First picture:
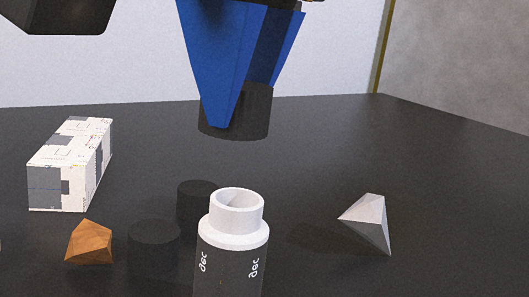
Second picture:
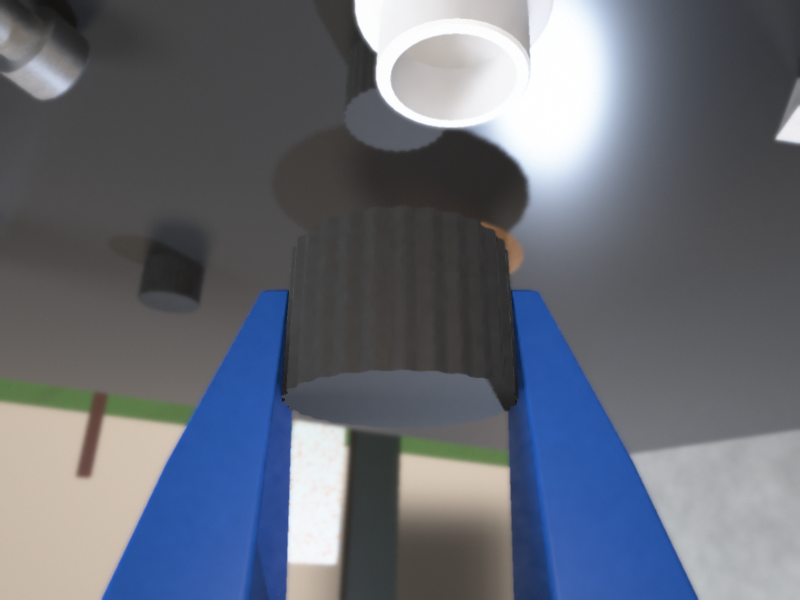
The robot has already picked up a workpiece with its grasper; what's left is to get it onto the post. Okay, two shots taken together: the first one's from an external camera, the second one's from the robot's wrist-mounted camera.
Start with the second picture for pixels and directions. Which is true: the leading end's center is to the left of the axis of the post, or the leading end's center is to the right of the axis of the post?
Left

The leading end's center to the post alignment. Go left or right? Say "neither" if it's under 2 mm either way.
Right

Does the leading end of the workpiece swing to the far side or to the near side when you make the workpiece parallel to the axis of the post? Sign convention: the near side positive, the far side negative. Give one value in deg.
0.7

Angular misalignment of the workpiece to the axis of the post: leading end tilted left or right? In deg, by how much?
Left, 1.9°

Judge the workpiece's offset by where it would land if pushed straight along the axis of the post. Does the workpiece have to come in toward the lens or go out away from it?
out

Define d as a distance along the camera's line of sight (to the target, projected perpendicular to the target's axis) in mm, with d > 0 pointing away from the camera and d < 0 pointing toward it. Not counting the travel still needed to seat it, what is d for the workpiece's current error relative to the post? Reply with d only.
-2.9
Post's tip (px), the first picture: (237, 198)
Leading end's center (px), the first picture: (232, 131)
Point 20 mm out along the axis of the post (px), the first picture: (241, 162)
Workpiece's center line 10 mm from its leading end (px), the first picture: (235, 110)
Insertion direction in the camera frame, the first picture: [-0.12, 0.94, 0.32]
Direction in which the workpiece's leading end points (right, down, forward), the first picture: [-0.12, 0.95, 0.29]
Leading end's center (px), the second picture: (400, 261)
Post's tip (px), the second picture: (453, 80)
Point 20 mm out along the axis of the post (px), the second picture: (452, 174)
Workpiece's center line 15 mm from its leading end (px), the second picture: (400, 352)
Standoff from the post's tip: 38.0 mm
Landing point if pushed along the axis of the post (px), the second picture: (407, 69)
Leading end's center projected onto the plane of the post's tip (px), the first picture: (225, 202)

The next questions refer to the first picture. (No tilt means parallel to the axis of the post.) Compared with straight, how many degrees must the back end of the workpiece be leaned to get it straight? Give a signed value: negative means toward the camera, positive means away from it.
-2.1°

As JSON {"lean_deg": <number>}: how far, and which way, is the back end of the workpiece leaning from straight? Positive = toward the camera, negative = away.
{"lean_deg": -2.1}
